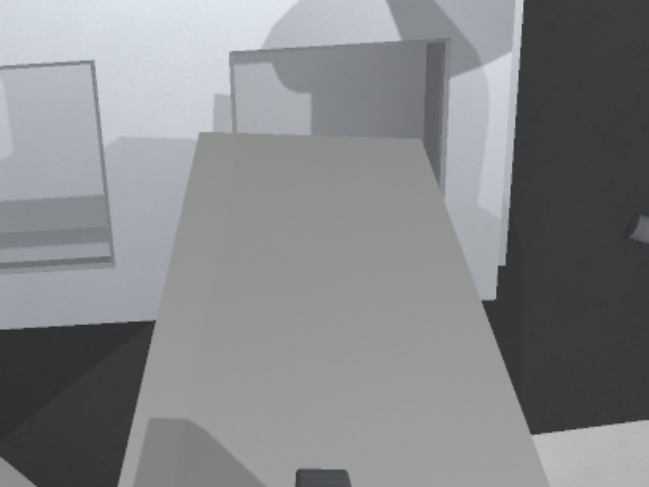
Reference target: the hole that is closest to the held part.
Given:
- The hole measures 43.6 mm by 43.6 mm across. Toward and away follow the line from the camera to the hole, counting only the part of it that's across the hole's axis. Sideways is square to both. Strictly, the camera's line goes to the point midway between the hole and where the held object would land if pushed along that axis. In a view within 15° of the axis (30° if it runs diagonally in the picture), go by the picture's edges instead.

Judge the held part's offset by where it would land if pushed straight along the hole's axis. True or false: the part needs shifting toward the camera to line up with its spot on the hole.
True

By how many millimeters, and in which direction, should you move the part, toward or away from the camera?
1 mm toward the camera

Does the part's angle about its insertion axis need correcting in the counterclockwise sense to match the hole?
Yes.

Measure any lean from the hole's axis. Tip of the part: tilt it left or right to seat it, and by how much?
Left by 4°

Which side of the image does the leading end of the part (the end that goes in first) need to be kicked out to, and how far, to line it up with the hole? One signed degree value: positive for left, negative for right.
4°

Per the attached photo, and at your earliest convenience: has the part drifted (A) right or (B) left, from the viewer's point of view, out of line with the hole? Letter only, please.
B

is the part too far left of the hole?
yes
